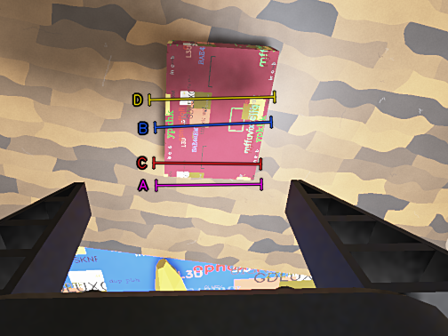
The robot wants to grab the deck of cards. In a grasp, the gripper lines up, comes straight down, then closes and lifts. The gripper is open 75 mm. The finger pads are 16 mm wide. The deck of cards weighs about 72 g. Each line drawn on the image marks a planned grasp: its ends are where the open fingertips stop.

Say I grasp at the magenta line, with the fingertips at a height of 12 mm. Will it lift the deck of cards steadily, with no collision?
No
